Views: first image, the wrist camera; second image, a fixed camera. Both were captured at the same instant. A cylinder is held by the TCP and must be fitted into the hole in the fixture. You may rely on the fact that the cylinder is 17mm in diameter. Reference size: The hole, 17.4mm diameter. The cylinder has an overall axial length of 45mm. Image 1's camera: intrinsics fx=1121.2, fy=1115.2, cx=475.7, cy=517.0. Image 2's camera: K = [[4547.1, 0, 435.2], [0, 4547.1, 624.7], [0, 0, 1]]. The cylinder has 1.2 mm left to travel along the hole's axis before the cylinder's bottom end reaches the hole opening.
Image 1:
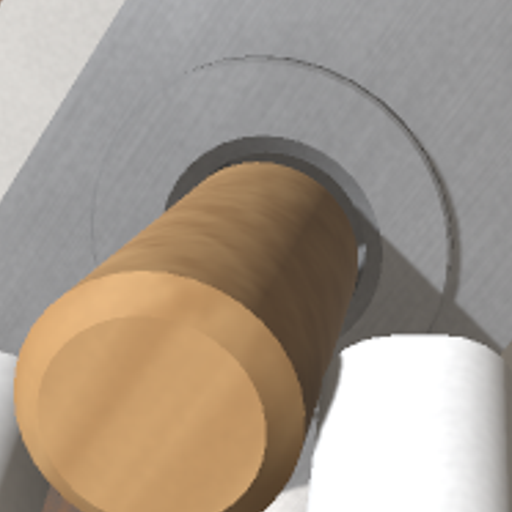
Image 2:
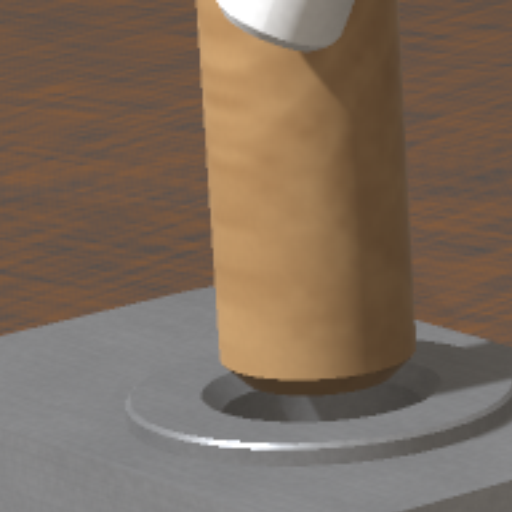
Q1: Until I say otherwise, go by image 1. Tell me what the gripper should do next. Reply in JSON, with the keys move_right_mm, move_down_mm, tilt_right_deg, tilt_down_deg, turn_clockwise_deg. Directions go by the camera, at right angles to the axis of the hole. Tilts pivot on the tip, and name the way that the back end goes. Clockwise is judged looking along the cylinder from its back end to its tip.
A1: {"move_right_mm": 0.1, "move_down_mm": 0.1, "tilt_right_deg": 0, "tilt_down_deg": 0, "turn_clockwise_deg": 0}

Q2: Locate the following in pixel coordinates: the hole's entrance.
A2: (271, 250)

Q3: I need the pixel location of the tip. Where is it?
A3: (268, 252)

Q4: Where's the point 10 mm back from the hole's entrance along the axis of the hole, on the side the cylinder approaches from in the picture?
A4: (254, 276)

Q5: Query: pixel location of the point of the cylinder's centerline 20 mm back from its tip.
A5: (230, 310)

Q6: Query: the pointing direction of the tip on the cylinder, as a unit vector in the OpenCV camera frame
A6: [-0.02, -0.44, 0.90]

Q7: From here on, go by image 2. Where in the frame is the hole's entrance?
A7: (321, 388)

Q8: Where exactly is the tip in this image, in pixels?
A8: (319, 374)

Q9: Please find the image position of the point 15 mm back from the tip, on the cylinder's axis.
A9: (309, 205)

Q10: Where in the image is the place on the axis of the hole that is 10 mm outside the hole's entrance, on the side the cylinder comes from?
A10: (314, 276)

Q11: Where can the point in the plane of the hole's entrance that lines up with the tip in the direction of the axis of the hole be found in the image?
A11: (320, 388)

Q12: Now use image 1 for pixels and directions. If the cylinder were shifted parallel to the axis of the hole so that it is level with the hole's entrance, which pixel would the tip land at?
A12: (270, 250)
